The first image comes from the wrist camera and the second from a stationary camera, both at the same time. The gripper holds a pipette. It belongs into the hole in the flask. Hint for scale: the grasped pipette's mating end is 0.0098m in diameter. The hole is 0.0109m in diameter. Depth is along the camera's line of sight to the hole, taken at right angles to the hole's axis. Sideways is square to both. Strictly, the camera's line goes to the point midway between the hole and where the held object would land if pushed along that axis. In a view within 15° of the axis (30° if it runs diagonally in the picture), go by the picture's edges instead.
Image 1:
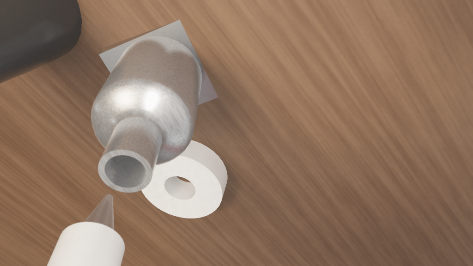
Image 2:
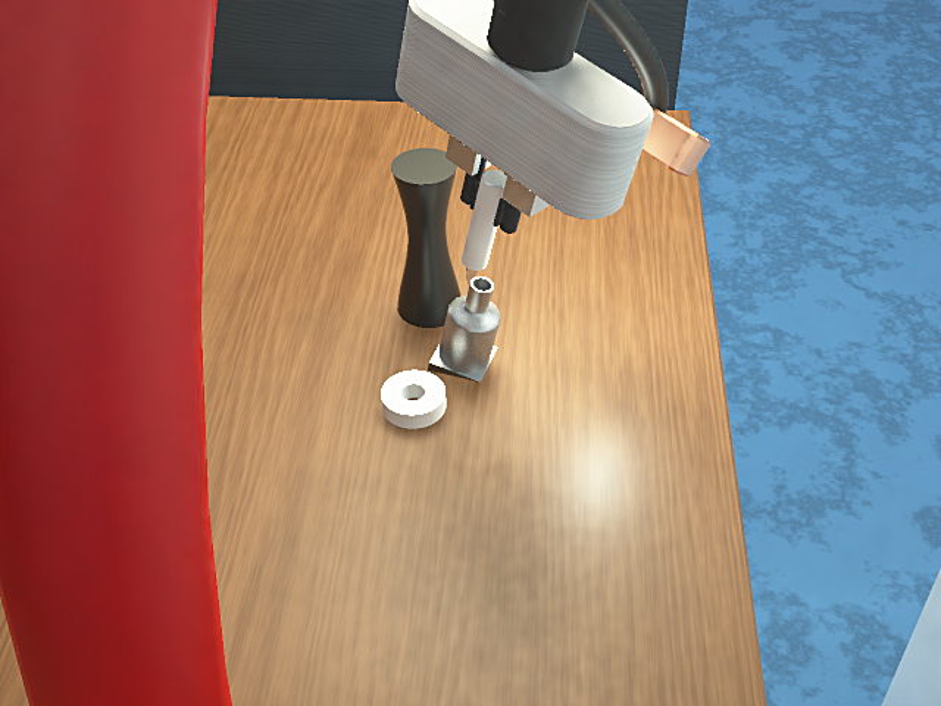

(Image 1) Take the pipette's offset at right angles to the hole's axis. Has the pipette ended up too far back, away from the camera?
Yes
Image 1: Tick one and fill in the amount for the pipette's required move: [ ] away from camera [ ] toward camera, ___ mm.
Toward camera, 8.4 mm
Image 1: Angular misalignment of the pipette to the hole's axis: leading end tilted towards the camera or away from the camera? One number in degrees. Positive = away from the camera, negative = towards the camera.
0
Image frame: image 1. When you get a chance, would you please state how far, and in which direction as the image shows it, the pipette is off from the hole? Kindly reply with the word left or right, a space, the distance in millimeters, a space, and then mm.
left 1.6 mm
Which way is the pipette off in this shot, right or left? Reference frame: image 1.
It's off to the left.
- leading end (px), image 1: (109, 196)
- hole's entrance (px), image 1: (125, 171)
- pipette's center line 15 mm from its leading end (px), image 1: (94, 238)
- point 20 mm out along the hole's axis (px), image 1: (105, 226)
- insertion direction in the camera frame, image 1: [0.00, -0.53, 0.85]
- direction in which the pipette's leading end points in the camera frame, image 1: [-0.02, -0.55, 0.84]
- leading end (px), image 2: (469, 282)
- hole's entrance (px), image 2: (482, 284)
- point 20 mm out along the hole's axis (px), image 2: (488, 259)
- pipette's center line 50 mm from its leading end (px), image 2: (485, 218)
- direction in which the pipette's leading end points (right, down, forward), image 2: [-0.18, 0.67, 0.72]
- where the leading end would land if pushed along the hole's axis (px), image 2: (468, 284)
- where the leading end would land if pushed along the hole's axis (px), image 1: (111, 192)
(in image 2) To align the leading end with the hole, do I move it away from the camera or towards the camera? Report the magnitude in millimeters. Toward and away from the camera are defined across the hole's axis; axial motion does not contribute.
away, 3.2 mm
